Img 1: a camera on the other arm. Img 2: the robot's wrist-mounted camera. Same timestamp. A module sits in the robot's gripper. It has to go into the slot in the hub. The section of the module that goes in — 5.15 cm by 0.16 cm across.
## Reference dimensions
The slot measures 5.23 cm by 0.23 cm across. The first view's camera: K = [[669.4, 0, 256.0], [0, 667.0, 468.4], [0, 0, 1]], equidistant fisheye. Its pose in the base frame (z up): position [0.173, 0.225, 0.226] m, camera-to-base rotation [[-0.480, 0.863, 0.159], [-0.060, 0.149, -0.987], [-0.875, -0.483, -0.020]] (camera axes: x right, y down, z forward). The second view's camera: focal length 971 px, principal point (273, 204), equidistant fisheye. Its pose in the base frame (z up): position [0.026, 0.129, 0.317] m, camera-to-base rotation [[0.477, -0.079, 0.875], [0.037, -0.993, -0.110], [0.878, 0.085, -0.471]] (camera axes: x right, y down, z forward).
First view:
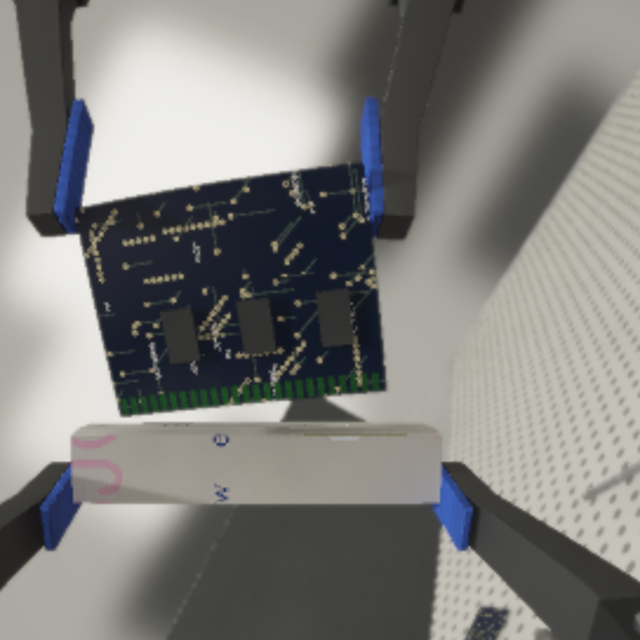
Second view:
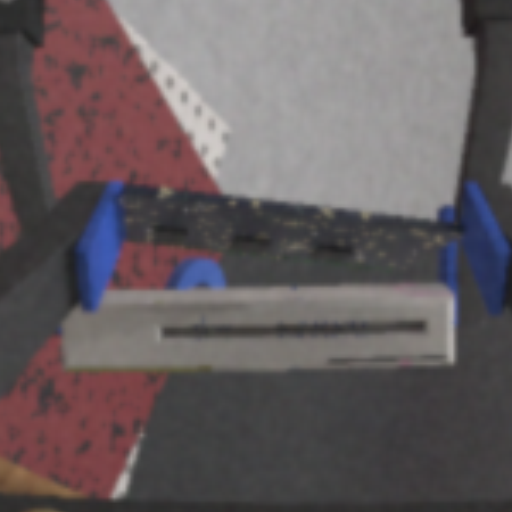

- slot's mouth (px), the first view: (223, 425)
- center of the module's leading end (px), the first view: (249, 403)
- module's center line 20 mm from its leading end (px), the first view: (232, 300)
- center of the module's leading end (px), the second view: (260, 253)
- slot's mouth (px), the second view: (293, 331)
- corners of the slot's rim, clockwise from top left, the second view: (159, 327), (425, 321), (425, 332), (159, 339)
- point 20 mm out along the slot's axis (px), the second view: (295, 356)
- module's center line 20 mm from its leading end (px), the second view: (276, 234)
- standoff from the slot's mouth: 6 mm
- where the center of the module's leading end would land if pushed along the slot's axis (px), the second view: (261, 248)
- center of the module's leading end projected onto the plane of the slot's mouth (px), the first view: (249, 433)
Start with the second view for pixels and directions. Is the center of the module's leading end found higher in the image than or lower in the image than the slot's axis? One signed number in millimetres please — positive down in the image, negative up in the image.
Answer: -16
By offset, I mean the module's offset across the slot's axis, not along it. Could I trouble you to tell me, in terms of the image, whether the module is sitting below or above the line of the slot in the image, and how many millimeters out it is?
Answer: Above, 16 mm
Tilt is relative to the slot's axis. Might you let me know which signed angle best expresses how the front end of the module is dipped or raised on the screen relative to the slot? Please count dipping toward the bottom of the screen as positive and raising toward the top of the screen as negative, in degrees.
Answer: +17°
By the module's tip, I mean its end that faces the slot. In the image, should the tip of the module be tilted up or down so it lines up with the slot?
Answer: up
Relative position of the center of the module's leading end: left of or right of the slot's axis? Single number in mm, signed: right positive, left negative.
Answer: -6
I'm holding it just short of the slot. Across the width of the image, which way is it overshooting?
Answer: To the left.
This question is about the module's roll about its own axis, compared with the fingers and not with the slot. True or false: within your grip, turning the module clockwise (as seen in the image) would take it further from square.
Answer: True
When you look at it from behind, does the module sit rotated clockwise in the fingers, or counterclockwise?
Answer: clockwise
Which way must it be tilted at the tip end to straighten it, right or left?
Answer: right
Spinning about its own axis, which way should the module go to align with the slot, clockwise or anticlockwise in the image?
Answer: It should go anticlockwise.
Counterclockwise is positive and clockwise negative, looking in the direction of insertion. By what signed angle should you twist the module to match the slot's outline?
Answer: +8°
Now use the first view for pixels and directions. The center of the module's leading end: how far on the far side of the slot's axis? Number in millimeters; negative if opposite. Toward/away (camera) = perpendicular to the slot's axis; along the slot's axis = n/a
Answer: -17
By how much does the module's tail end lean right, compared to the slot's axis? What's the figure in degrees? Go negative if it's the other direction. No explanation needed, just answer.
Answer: -9
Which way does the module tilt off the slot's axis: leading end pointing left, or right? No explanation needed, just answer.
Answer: right
